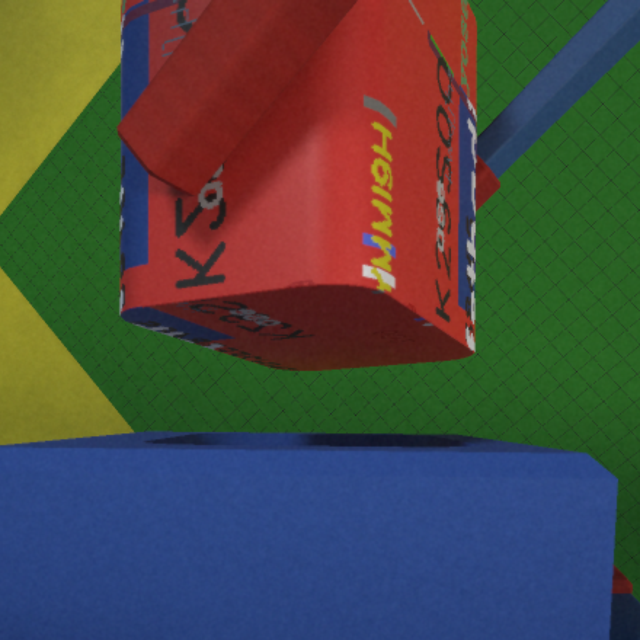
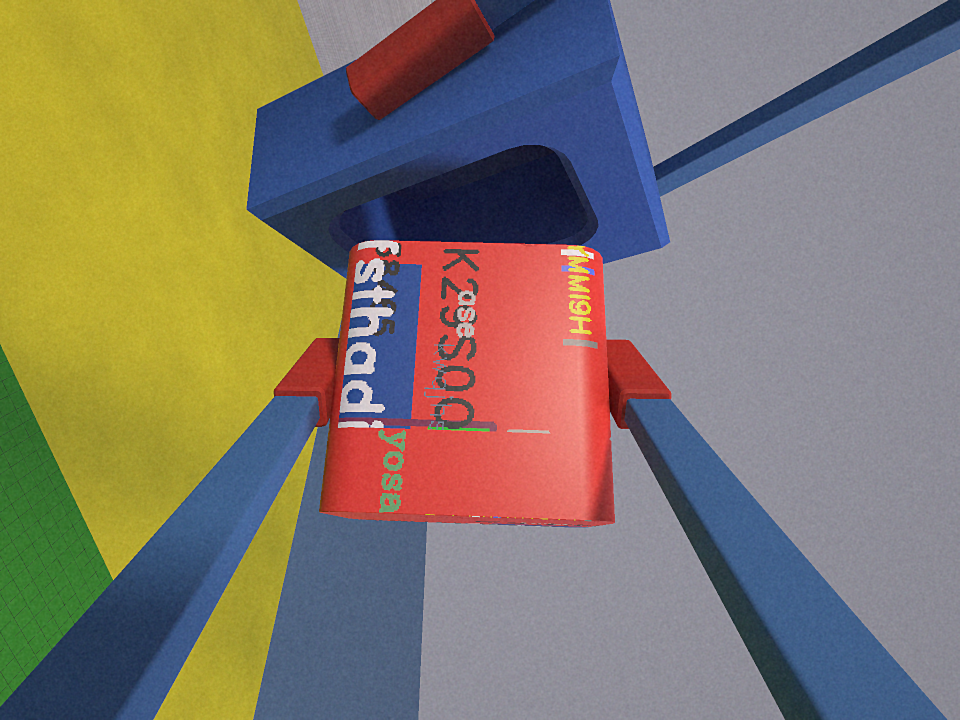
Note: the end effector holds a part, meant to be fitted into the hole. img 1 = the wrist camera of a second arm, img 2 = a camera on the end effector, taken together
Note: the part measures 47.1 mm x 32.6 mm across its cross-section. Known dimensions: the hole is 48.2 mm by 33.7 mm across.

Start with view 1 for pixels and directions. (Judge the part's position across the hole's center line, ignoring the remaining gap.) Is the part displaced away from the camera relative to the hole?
No

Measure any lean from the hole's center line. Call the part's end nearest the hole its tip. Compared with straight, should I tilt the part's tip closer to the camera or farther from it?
Farther from the camera.
